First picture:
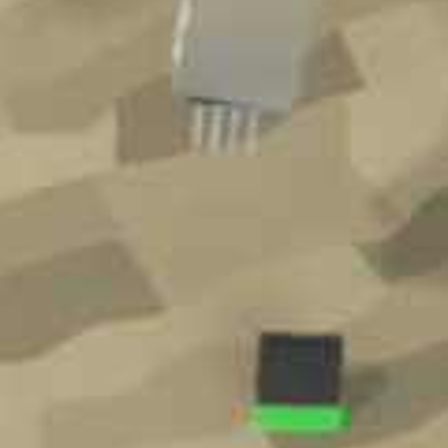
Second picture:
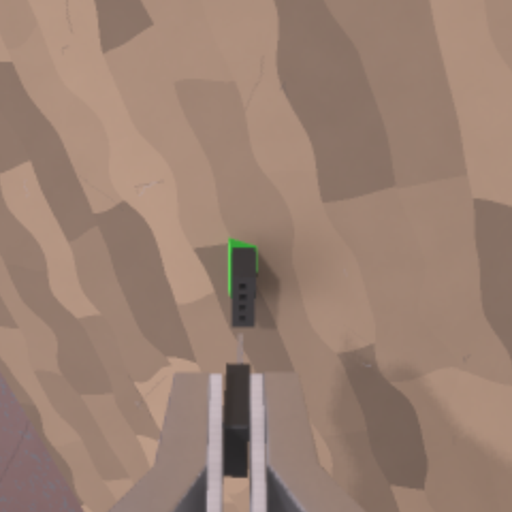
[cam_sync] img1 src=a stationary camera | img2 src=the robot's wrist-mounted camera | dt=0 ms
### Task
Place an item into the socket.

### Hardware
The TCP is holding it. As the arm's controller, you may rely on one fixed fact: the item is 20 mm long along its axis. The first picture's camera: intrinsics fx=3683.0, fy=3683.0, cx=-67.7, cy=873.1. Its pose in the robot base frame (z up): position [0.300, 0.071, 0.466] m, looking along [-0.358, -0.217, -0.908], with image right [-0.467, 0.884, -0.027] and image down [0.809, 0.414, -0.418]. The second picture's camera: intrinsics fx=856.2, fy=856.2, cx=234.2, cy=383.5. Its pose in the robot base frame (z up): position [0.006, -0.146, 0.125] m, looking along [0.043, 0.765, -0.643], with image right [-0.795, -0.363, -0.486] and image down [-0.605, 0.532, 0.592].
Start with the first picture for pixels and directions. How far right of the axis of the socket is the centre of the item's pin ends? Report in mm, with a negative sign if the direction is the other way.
-13.0
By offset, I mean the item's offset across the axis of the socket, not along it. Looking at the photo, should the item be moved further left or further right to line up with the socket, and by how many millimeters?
Further right, 13.0 mm
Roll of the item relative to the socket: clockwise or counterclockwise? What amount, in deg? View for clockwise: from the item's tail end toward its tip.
0 degrees
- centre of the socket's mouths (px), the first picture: (301, 341)
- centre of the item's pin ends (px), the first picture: (222, 149)
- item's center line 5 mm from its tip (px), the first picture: (226, 117)
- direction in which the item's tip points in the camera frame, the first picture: [-0.05, 0.78, 0.63]
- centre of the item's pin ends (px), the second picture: (240, 354)
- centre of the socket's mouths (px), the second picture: (243, 302)
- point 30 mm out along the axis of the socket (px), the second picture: (242, 413)
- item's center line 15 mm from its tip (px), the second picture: (236, 426)
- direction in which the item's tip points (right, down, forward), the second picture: [0.04, -0.71, 0.70]
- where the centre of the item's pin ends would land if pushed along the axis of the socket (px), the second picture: (241, 245)
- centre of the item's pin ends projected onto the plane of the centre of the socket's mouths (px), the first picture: (211, 339)
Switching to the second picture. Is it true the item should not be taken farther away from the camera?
No
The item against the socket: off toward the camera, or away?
toward the camera
